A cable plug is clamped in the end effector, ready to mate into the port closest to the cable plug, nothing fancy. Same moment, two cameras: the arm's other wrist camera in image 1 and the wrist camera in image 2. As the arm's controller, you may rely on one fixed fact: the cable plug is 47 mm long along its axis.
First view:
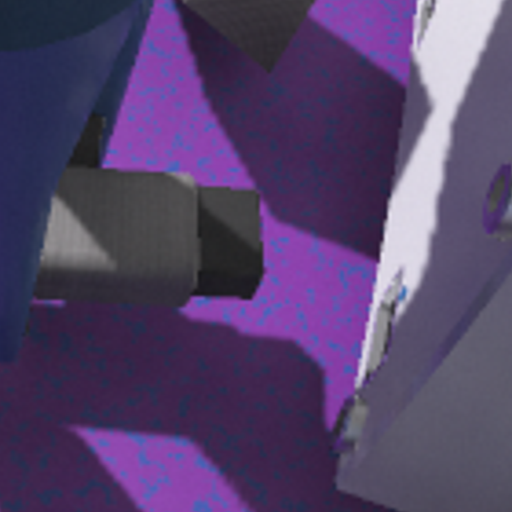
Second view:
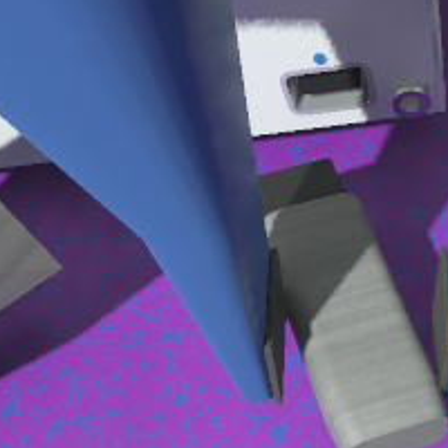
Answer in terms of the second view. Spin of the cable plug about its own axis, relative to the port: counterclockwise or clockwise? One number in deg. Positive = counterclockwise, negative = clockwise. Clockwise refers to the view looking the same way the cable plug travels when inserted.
-10
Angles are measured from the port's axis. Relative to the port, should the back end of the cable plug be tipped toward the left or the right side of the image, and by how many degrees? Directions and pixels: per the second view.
Toward the left side, 19 degrees
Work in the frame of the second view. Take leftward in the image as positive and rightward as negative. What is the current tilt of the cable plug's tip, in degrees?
19°
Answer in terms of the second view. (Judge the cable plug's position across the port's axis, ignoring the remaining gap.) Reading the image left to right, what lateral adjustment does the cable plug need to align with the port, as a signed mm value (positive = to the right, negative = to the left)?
+5.3 mm
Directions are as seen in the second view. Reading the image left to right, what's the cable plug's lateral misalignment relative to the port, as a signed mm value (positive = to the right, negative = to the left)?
-5.3 mm
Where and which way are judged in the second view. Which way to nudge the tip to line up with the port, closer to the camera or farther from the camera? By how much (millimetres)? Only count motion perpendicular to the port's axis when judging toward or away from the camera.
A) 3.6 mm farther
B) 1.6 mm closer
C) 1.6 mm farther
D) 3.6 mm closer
B
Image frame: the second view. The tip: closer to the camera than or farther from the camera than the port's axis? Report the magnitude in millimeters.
farther, 1.6 mm
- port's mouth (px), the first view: (383, 326)
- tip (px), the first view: (255, 244)
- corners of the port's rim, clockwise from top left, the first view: (402, 268), (388, 351), (363, 386), (379, 304)
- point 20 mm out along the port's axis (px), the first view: (233, 271)
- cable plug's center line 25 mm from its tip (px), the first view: (57, 232)
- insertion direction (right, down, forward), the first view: [0.93, 0.34, -0.16]
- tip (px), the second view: (293, 181)
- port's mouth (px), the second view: (329, 89)
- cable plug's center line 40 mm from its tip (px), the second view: (380, 400)
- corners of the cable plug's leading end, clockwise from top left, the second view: (250, 176), (331, 155), (332, 187), (256, 207)
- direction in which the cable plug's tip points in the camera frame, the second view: [-0.34, -0.84, 0.42]
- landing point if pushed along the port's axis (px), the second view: (296, 95)
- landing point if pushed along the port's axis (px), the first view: (389, 294)
